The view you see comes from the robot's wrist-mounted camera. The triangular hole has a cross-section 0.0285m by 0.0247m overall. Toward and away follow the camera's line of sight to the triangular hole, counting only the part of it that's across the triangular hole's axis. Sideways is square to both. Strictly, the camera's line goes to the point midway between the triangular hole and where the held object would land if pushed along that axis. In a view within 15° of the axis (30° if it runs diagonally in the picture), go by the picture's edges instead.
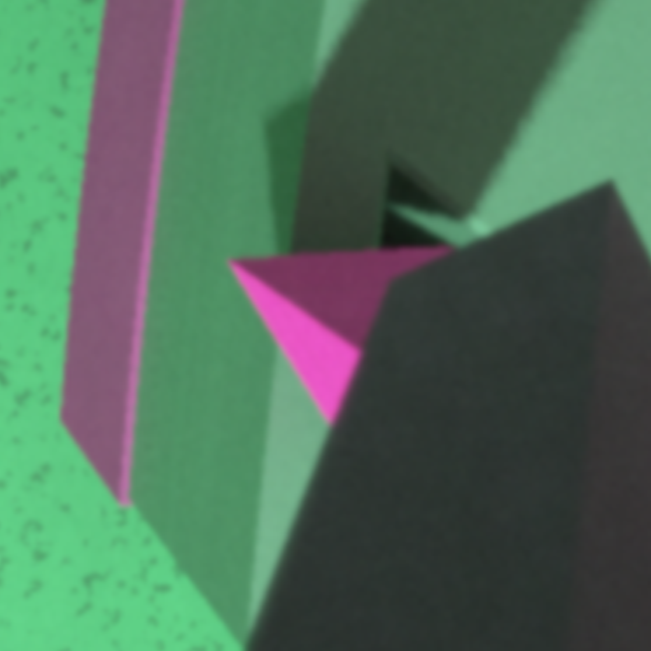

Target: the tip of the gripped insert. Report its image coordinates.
(350, 322)
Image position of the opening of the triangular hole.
(447, 306)
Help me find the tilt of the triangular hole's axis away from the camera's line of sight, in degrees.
27
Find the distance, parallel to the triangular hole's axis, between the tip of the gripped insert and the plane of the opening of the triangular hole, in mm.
3.6 mm
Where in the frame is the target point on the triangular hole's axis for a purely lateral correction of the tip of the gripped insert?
(461, 312)
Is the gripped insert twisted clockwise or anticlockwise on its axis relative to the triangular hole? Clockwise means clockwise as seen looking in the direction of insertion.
anticlockwise
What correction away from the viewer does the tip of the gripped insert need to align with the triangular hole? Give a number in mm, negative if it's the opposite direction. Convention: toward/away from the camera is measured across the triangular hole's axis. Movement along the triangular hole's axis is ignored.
10.6
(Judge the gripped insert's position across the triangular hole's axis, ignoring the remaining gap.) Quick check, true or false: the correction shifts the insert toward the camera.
False
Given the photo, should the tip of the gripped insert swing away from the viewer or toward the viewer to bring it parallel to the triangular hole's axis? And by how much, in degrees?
6° toward
